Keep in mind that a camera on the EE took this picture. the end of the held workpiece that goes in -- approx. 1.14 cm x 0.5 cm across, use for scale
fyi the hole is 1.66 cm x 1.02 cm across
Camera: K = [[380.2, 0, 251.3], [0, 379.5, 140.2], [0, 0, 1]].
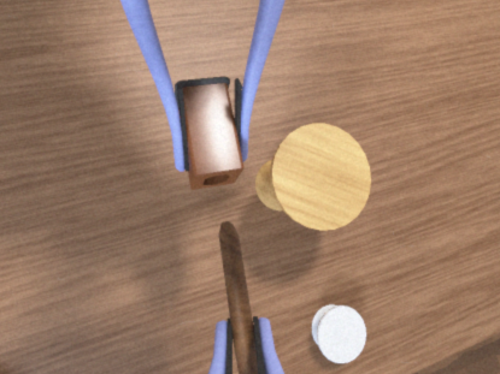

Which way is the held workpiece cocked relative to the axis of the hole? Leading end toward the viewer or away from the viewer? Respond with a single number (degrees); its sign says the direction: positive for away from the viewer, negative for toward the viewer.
10

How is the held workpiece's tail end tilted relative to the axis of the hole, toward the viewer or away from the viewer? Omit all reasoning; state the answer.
toward

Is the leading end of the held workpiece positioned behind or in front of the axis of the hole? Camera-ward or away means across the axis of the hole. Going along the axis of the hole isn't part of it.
in front

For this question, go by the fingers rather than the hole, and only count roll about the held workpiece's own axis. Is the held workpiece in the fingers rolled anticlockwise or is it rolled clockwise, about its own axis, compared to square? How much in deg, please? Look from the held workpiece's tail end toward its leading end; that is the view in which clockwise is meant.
18 degrees anticlockwise

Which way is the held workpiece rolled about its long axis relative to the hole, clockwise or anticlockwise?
anticlockwise

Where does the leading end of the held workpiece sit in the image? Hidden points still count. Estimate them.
(227, 223)

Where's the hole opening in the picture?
(216, 180)

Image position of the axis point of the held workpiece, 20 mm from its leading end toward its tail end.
(235, 281)

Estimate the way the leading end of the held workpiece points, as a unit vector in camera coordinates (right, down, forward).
[-0.17, -0.87, 0.45]

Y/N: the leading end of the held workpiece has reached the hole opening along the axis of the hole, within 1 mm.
no

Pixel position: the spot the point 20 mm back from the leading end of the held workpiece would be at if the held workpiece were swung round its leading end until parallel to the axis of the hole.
(237, 282)

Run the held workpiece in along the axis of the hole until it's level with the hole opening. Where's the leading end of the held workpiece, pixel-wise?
(218, 173)

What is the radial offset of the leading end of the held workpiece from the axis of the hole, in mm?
11.4
